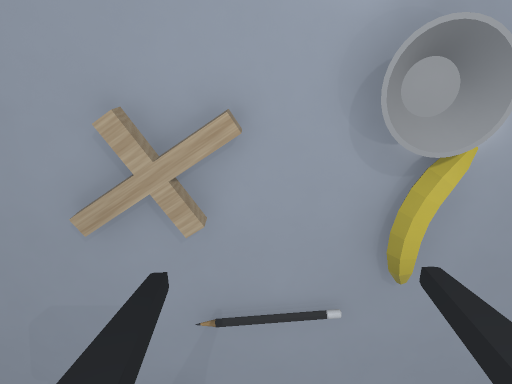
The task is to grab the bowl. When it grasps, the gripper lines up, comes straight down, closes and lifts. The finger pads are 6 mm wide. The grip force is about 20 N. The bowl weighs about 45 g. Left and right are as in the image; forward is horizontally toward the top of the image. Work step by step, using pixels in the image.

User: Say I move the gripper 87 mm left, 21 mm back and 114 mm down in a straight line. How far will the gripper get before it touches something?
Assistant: Path of the gripper's tip: (294, 276) to (129, 196)
Height above the table: 170 mm to 57 mm
Nothing is in the way.
Answer: All the way
